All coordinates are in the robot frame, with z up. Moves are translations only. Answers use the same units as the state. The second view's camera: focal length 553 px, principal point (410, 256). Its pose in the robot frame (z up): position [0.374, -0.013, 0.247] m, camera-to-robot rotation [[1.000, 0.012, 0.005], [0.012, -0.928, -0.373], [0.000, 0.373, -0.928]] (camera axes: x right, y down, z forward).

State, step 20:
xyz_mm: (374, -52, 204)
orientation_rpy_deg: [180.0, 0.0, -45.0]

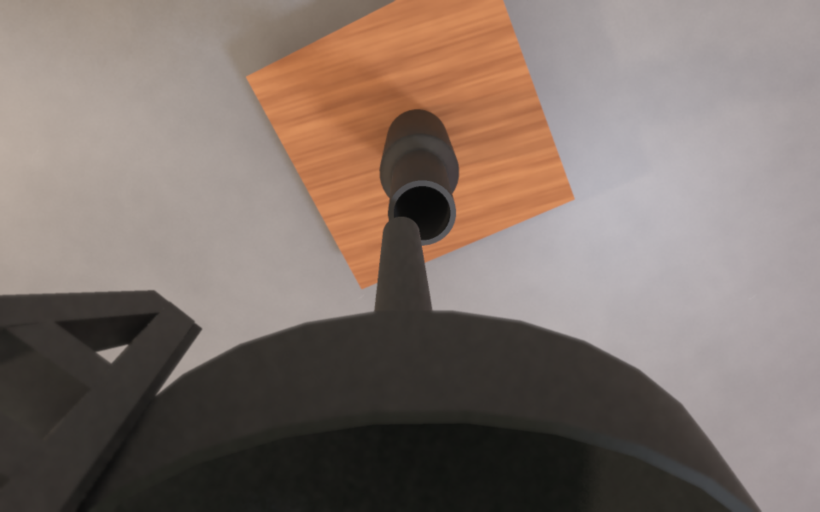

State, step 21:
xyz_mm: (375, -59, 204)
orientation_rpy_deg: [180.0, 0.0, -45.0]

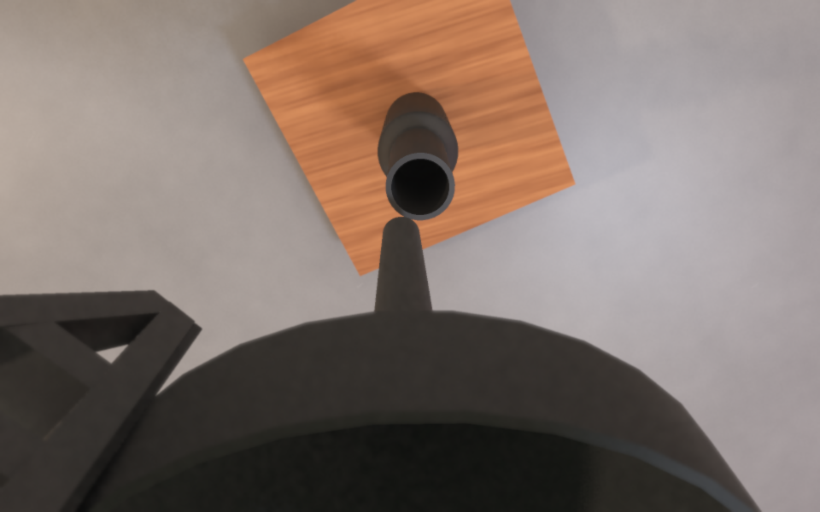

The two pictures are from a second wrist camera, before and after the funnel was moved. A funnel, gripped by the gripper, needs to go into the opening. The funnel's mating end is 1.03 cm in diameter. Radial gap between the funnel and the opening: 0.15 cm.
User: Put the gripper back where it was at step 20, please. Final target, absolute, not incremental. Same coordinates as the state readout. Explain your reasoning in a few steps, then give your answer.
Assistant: Now at (375, -59, 204)
Move by (-1, 7, 0)
x: 375 - 1 = 374
y: -59 + 7 = -52
z: 204 + 0 = 204
So: (374, -52, 204)
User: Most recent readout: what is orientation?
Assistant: [180.0, 0.0, -45.0]
